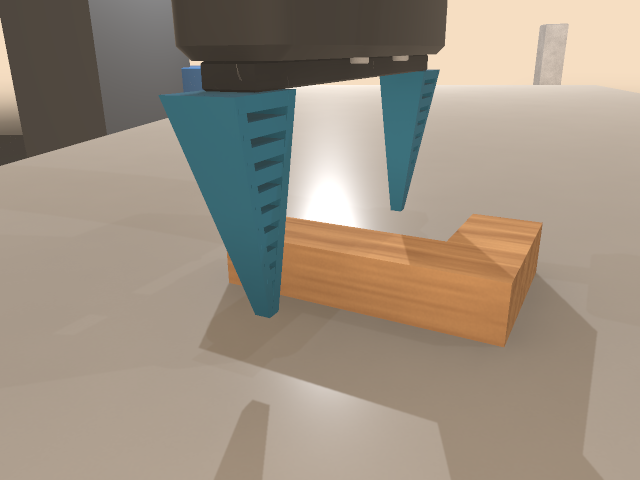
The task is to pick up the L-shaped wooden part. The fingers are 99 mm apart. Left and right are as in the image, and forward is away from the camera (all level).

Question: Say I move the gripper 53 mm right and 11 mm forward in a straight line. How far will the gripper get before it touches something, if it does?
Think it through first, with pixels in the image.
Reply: Path of the gripper's tip: (347, 248) to (495, 236)
Height above the table: 10 mm to 10 mm
After 43 mm, a finger hits the L-shaped wooden part at (439, 270).
Answer: About 43 mm
